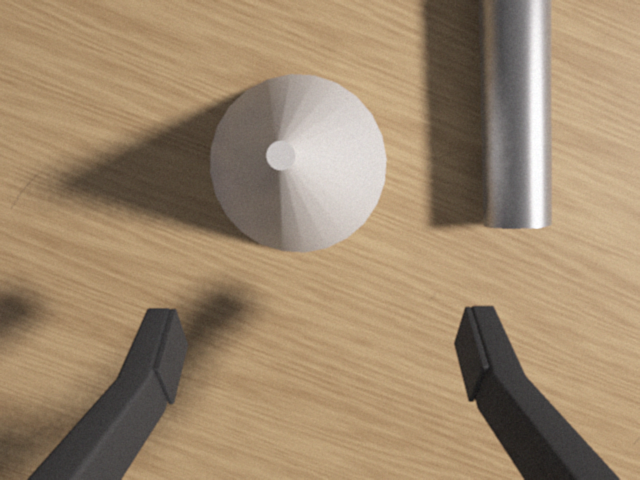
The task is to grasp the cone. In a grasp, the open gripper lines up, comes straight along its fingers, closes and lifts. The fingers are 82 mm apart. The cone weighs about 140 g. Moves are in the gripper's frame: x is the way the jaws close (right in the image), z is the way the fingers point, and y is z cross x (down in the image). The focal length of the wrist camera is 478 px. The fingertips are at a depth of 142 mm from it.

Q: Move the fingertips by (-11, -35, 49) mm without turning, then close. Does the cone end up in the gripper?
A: Yes

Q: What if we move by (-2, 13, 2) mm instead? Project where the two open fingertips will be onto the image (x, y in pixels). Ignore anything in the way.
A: (185, 346) and (442, 344)

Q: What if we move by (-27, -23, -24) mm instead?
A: (22, 350) and (383, 347)

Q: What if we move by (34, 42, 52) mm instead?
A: (303, 289) and (491, 288)
